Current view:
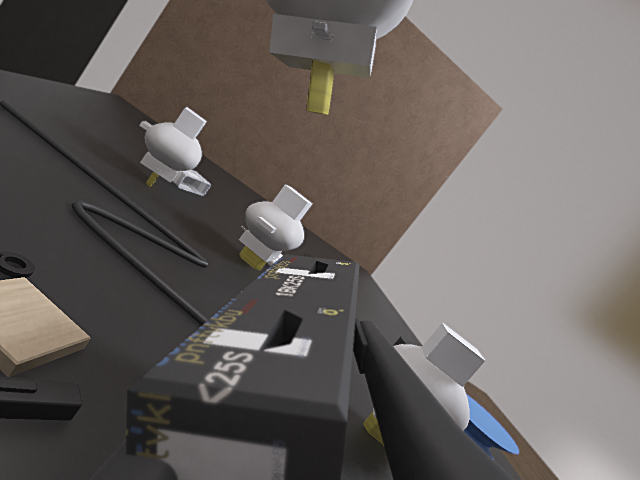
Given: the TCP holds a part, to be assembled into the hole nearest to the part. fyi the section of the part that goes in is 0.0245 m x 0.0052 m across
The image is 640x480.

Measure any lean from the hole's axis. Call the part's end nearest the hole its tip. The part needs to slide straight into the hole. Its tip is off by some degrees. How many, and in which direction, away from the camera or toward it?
7.6 degrees, away from the camera.
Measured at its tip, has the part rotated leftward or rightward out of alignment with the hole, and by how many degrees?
Leftward, 2.9°
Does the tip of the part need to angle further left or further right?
Further right
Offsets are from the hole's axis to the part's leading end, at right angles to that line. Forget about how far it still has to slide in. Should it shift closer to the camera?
No
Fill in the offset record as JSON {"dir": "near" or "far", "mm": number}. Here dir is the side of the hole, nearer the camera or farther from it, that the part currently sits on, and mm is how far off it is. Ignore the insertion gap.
{"dir": "near", "mm": 5.2}
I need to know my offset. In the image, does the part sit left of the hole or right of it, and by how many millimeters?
Left of it, 4.9 mm
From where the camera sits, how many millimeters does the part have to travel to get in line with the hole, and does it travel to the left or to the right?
4.9 mm, to the right
